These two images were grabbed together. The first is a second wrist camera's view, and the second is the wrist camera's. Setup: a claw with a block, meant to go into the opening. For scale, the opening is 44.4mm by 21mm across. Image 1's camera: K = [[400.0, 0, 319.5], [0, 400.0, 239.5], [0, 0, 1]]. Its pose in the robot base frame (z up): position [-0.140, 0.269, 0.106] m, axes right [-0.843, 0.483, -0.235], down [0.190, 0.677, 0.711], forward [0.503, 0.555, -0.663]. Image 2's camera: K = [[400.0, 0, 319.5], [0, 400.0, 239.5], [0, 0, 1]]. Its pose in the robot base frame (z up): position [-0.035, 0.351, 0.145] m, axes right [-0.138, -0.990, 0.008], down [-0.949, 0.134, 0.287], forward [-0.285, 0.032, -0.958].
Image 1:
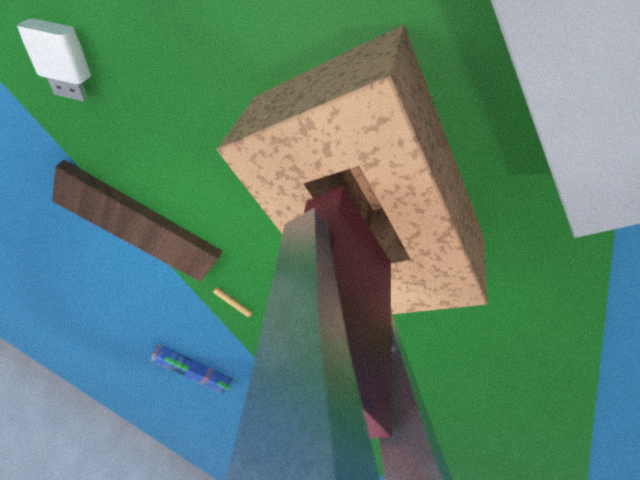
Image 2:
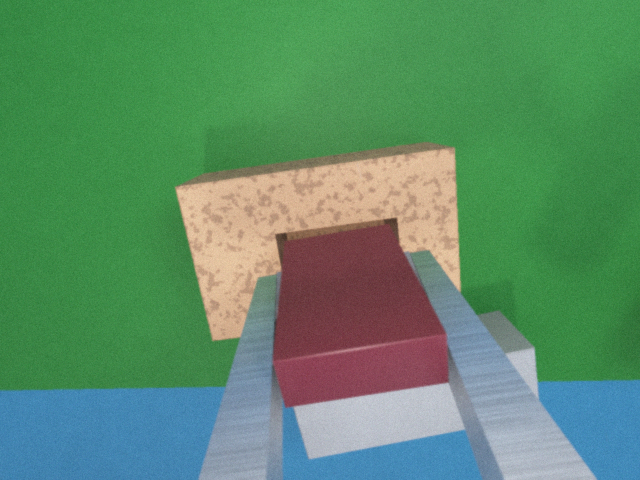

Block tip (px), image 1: (351, 232)
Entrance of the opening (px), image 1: (359, 223)
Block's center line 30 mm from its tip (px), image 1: (343, 299)
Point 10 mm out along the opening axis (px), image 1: (354, 244)
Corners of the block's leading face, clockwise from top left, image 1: (306, 200), (342, 185), (391, 261), (357, 271)
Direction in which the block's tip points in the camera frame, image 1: [0.13, -0.67, 0.73]
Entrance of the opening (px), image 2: (339, 253)
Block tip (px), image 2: (339, 249)
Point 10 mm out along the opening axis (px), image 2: (341, 262)
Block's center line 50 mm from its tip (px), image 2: (356, 338)
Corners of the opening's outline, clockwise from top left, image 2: (275, 234), (397, 217), (401, 271), (284, 287)
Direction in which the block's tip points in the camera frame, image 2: [-0.04, -0.41, 0.91]
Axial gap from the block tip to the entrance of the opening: 3.7 mm
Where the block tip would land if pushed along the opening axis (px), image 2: (338, 246)
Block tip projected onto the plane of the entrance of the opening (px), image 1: (352, 225)
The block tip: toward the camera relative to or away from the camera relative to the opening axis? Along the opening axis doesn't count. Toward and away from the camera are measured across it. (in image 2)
Toward
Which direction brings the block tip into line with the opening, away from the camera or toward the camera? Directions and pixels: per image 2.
Away
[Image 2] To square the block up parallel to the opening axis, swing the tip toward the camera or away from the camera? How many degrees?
Away, 8 degrees
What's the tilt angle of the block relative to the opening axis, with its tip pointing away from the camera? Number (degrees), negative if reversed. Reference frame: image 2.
-8
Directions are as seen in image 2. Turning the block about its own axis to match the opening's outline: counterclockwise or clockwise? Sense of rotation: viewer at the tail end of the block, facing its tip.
Clockwise
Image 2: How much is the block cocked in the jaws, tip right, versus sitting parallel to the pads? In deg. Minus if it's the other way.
0
